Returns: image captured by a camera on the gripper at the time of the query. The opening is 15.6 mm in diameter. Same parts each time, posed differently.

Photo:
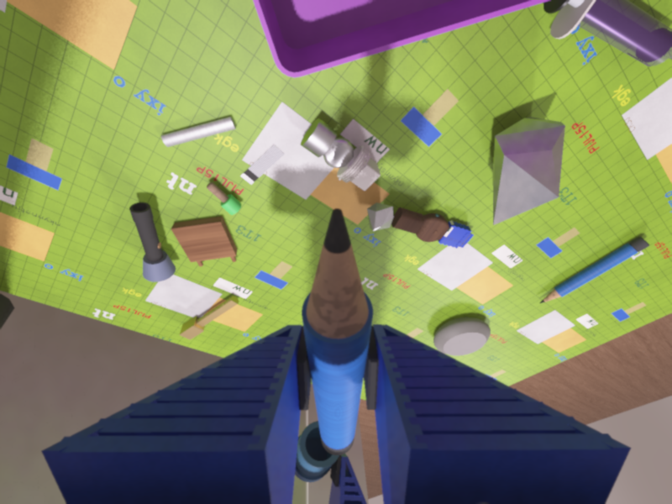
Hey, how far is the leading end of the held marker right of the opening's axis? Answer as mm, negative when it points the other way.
2
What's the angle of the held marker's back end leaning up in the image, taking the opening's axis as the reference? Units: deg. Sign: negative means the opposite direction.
0
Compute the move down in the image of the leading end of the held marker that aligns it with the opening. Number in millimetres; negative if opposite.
-4
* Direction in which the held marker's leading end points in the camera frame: [0.00, 0.65, 0.76]
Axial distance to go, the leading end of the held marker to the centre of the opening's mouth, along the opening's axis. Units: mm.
Hard to tell when looking along the axis: roughly 31 to 51 mm. A look from the side would settle it.

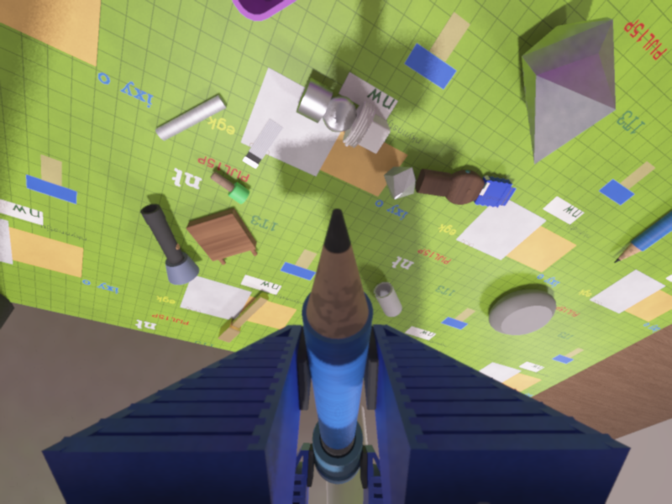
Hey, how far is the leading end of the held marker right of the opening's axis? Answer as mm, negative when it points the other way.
0
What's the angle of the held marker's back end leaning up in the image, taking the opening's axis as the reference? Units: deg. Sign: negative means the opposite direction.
0
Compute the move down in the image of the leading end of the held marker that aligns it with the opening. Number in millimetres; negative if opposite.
0
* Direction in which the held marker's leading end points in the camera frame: [0.00, 0.65, 0.76]
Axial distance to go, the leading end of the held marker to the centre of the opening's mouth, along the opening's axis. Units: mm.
Hard to tell when looking along the axis: roughly 0 to 14 mm. A look from the side would settle it.
